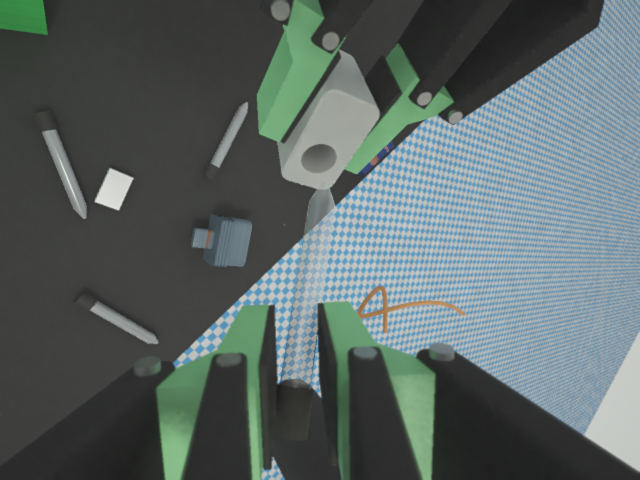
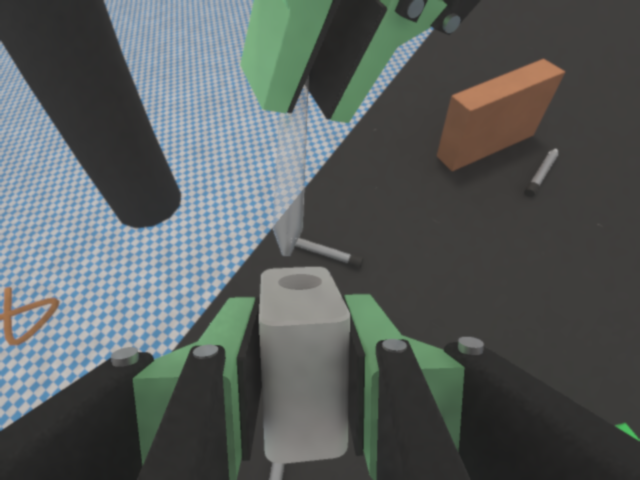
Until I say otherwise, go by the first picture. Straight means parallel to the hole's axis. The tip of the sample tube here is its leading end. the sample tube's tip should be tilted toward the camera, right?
no
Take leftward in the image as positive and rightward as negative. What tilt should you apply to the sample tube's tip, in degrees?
20°
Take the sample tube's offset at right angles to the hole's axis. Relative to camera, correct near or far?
Near
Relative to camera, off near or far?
Far
